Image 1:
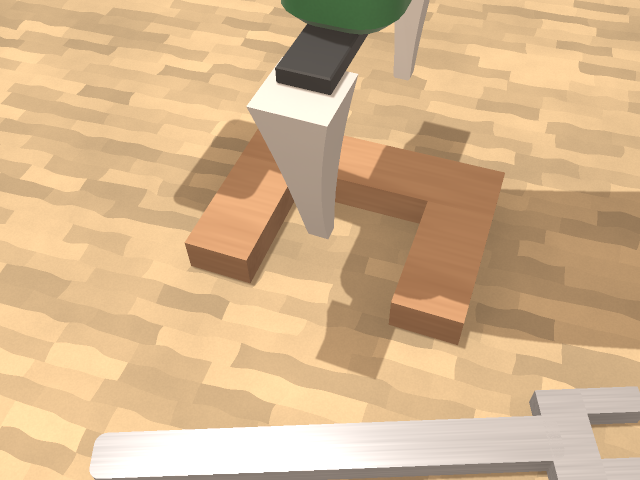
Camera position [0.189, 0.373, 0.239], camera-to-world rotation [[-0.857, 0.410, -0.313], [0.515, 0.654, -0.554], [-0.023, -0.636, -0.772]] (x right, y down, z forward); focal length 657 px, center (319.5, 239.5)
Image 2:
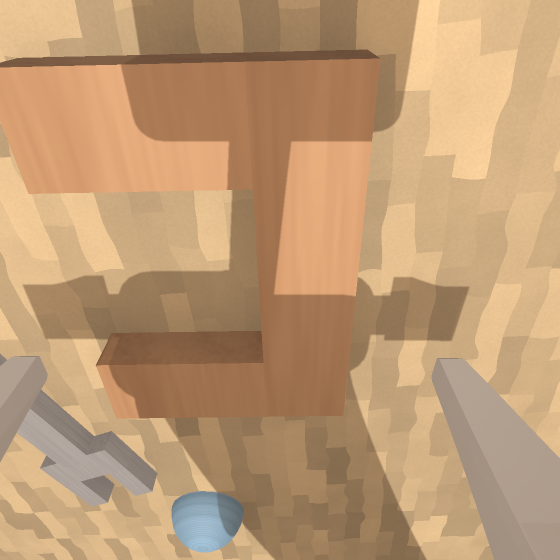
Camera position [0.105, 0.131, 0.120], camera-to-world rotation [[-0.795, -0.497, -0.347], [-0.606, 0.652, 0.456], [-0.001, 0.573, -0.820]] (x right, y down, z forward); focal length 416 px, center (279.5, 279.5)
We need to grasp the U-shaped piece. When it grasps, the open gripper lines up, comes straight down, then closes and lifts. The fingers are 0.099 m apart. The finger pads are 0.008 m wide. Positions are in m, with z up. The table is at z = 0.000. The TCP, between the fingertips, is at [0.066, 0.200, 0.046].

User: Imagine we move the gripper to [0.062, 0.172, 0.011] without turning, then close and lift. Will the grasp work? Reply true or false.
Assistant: true

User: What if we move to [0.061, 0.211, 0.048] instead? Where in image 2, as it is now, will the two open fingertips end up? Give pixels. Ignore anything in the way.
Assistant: [43, 401] and [415, 402]

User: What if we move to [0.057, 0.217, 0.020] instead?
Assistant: [90, 348] and [388, 349]

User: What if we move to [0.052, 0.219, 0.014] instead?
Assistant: [107, 345] and [390, 346]

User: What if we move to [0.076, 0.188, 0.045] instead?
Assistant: [18, 318] and [442, 320]
